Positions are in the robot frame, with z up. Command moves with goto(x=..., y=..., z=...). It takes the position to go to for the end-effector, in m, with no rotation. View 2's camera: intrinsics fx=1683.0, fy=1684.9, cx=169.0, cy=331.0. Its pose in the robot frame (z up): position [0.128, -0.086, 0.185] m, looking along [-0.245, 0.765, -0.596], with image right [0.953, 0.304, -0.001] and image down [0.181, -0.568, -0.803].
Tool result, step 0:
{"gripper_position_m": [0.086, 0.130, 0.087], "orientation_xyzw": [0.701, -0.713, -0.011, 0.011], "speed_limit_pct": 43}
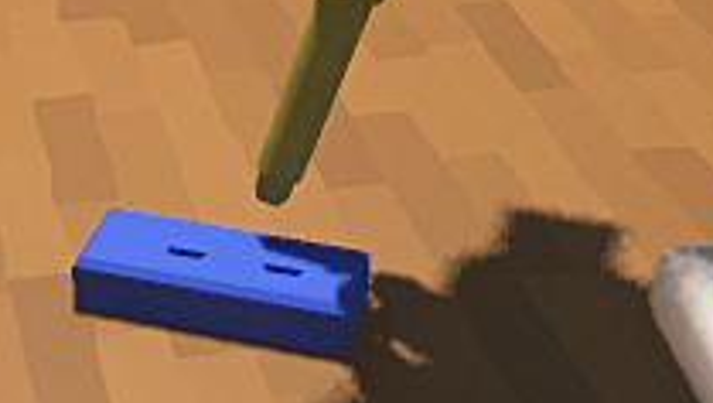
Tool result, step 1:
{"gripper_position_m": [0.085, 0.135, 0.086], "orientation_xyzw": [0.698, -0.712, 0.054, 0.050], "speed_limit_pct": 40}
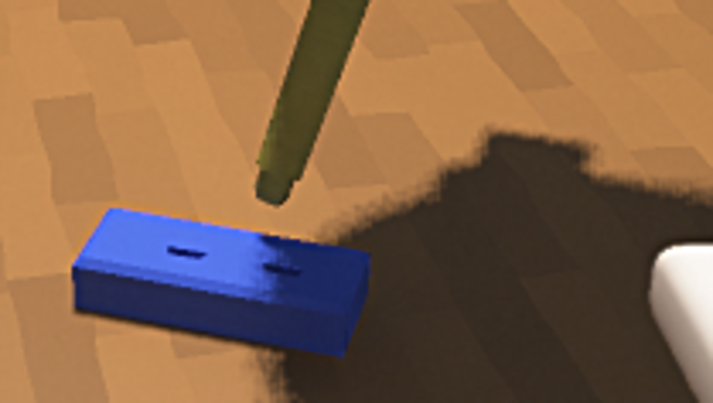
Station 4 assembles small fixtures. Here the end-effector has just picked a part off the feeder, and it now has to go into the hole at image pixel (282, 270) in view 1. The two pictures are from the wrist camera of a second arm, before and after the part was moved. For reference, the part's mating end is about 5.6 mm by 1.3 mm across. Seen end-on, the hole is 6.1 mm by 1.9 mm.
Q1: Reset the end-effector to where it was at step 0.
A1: goto(x=0.086, y=0.130, z=0.087)
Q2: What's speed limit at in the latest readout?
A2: 40%
